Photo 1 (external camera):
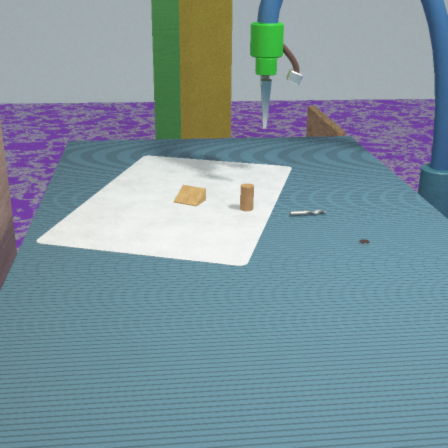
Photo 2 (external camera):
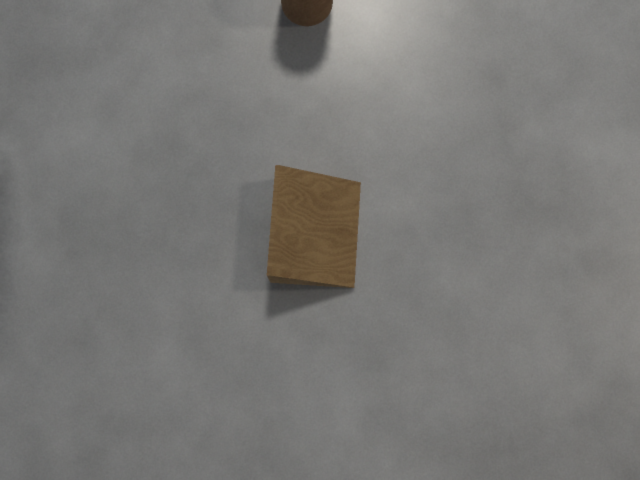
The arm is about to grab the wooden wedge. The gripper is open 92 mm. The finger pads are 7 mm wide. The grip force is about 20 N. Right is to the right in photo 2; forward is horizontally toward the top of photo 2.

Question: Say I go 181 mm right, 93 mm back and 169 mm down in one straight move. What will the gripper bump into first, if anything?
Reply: The table
